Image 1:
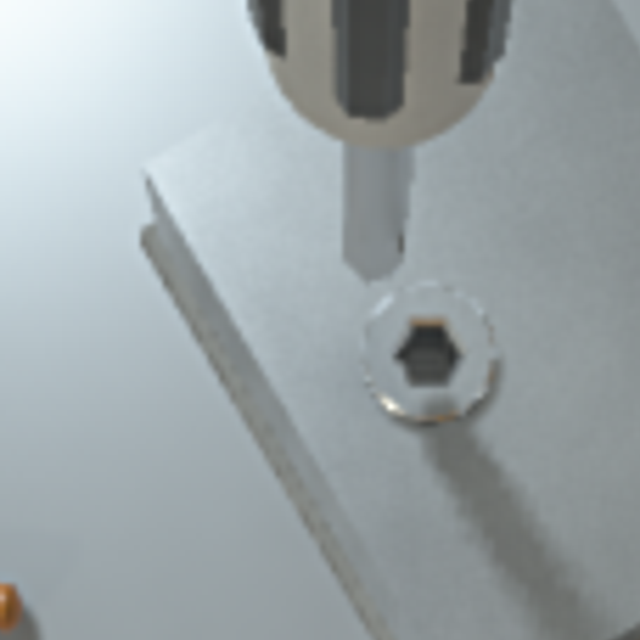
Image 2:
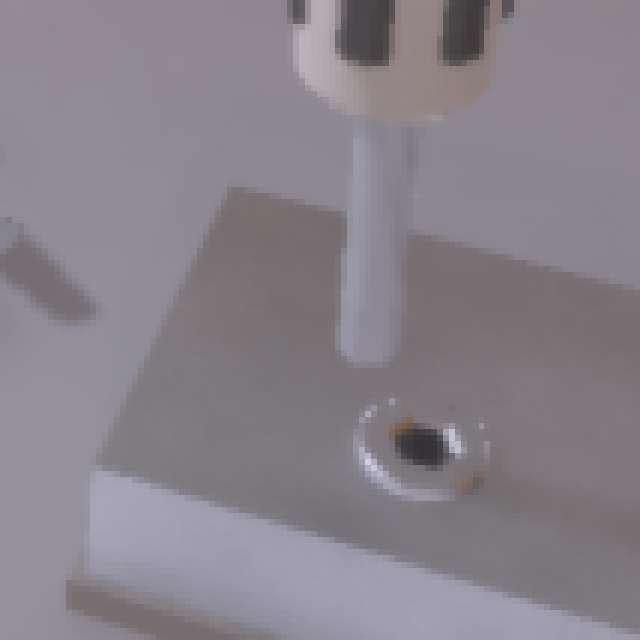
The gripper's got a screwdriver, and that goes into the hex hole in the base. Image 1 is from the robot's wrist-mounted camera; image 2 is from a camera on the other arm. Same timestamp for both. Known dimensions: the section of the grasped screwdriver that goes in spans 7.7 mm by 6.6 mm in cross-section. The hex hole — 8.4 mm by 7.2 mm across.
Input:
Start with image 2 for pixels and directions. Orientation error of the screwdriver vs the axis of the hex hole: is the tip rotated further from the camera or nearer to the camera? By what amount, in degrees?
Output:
Nearer, 2°

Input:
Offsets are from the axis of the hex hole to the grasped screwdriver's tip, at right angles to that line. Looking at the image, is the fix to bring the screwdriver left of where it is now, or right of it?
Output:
The fix is to bring it right.

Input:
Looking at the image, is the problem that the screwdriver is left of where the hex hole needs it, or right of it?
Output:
It's left of it.

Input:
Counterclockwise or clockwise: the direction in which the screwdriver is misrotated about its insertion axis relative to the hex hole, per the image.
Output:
counterclockwise

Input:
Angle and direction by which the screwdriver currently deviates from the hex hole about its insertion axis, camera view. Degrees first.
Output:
14° counterclockwise

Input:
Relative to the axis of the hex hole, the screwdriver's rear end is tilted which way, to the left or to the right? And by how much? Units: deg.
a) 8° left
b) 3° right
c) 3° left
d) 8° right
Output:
c
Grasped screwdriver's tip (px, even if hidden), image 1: (374, 254)
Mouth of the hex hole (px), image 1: (429, 351)
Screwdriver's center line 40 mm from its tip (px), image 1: (381, 57)
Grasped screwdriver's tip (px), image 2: (367, 351)
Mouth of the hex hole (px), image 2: (424, 441)
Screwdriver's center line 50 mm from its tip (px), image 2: (397, 21)
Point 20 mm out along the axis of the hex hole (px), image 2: (445, 330)
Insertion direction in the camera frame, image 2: [0.01, 0.80, 0.60]
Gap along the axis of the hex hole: 16.3 mm
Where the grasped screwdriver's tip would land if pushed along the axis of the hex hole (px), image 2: (352, 441)
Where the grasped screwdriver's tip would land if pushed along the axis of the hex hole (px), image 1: (370, 307)

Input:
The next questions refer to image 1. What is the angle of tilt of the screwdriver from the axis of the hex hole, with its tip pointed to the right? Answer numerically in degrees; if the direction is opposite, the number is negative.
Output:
1

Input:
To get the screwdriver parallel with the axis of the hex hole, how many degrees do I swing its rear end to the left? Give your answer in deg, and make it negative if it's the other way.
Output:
-1

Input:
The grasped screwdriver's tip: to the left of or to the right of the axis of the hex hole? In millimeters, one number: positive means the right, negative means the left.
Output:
-8.3

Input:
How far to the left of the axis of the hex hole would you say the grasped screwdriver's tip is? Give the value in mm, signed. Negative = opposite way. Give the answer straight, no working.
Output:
8.3
